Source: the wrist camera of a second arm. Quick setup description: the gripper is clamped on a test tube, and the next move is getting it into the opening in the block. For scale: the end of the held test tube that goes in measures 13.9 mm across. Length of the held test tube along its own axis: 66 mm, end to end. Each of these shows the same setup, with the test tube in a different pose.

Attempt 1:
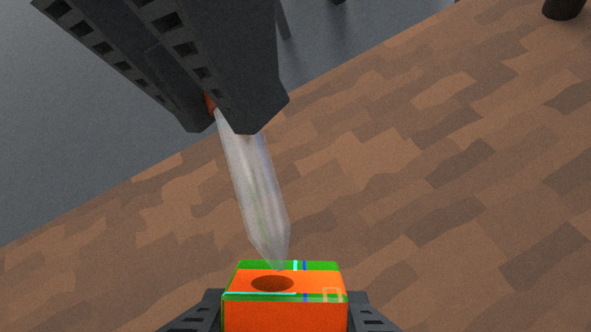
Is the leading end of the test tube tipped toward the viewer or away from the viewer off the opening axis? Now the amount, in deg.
toward, 15°
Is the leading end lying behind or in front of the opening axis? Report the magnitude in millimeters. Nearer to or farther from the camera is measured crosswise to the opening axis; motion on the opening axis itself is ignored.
in front, 9.6 mm
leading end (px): [280, 270]
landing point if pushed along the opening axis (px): [279, 294]

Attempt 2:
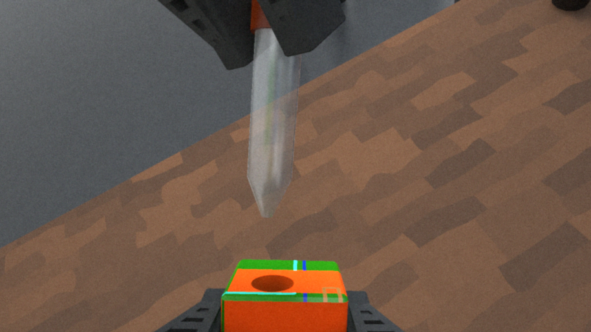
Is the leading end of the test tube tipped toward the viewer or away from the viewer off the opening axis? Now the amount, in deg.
away, 3°
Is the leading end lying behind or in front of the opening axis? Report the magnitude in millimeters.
in front, 5.4 mm
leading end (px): [266, 216]
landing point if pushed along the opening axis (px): [265, 289]

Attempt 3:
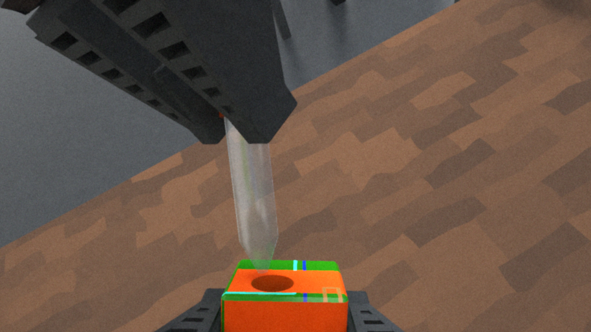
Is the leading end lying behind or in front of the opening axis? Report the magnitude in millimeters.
behind, 5.4 mm
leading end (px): [262, 271]
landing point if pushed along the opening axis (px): [262, 277]

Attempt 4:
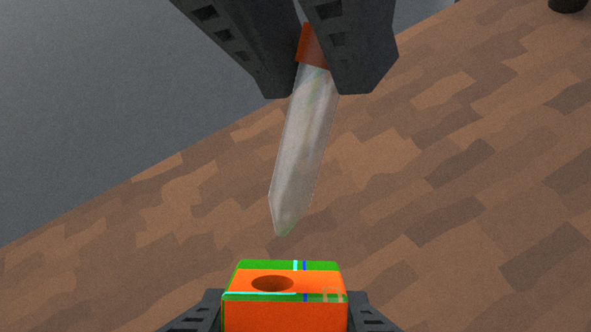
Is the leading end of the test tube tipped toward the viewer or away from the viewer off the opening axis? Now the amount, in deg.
away, 13°
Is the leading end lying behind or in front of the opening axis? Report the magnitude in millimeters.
in front, 0.7 mm
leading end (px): [280, 234]
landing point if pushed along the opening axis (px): [279, 283]

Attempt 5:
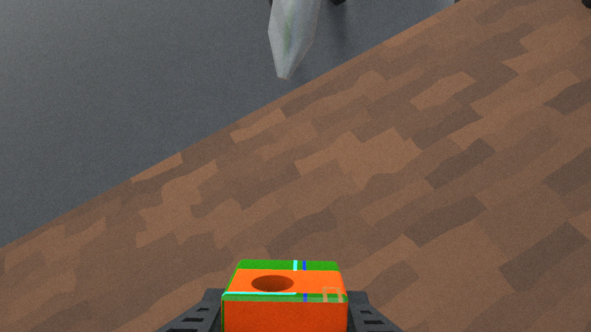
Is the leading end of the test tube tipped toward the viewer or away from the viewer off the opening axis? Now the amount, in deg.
away, 2°
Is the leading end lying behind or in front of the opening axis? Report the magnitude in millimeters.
in front, 4.2 mm
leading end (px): [283, 78]
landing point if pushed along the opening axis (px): [277, 287]

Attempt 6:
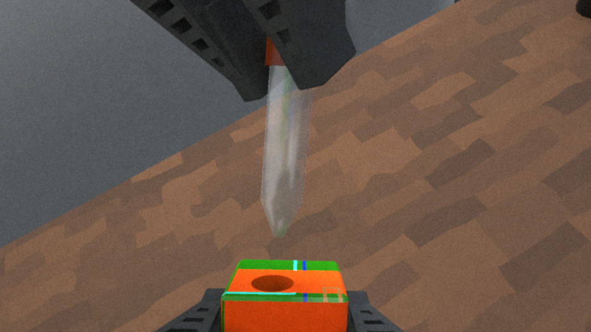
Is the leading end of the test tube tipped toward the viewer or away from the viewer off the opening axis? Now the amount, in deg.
away, 6°
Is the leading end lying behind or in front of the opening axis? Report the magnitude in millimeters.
behind, 1.6 mm
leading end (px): [278, 235]
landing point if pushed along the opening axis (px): [277, 281]

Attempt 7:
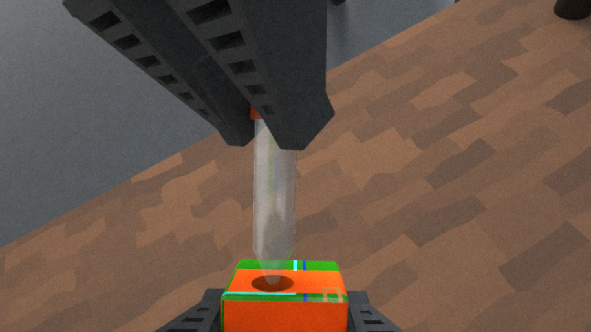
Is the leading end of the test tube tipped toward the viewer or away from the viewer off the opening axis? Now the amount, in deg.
0°
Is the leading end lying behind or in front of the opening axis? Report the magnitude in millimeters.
0.0 mm
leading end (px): [272, 282]
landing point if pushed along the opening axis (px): [272, 282]

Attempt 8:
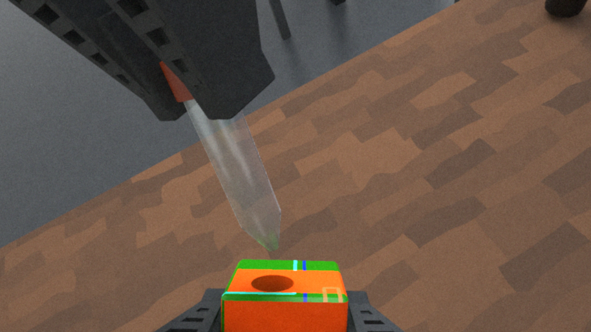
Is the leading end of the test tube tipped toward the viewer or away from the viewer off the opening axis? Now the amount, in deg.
away, 18°
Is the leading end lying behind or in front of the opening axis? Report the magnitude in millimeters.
0.0 mm
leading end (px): [273, 248]
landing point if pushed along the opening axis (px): [272, 282]
